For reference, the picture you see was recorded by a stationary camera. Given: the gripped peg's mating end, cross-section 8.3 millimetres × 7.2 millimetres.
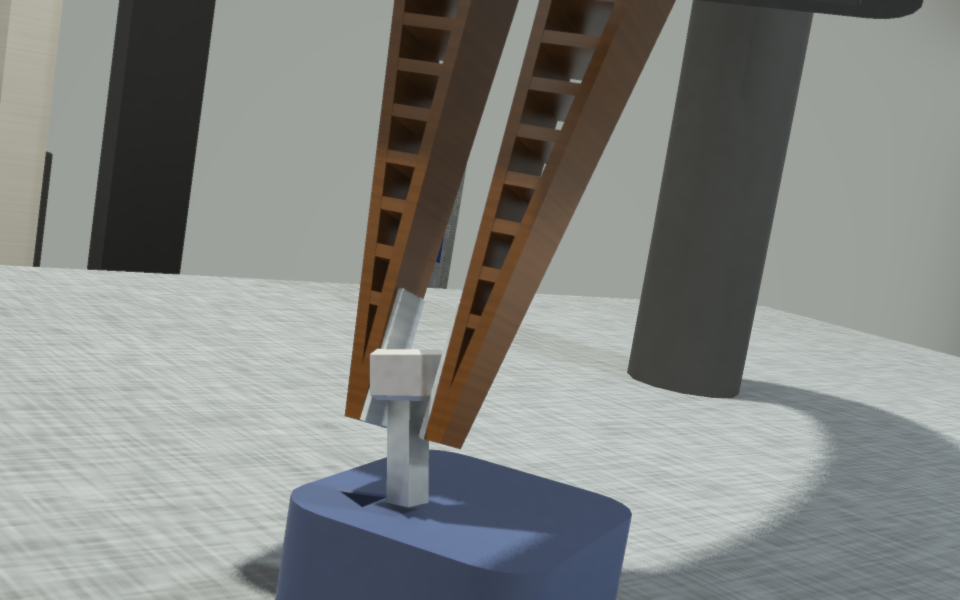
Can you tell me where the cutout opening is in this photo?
(363, 496)
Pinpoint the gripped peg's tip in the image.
(407, 505)
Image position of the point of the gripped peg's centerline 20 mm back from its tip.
(408, 404)
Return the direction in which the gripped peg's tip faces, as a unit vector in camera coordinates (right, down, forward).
[-0.01, 1.00, -0.04]
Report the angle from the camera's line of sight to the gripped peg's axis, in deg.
83
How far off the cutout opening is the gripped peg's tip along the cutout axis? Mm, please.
1.1 mm
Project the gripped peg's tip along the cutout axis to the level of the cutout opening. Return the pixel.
(407, 510)
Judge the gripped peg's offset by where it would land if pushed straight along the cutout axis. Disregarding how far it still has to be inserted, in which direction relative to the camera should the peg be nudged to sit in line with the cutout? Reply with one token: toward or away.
away
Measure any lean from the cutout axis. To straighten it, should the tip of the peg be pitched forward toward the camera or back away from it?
The tip should be pitched back away from the camera.
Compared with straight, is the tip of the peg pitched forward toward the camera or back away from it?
The tip is pitched forward toward the camera.
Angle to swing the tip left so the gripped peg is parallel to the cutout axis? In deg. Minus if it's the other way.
9
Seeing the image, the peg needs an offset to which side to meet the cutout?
The left
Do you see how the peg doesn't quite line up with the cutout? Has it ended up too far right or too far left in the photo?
It's ended up too far right.
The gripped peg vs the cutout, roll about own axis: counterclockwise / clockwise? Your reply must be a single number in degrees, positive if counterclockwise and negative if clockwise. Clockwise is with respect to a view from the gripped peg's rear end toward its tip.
0
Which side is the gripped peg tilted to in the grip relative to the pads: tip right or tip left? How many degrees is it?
13 degrees right
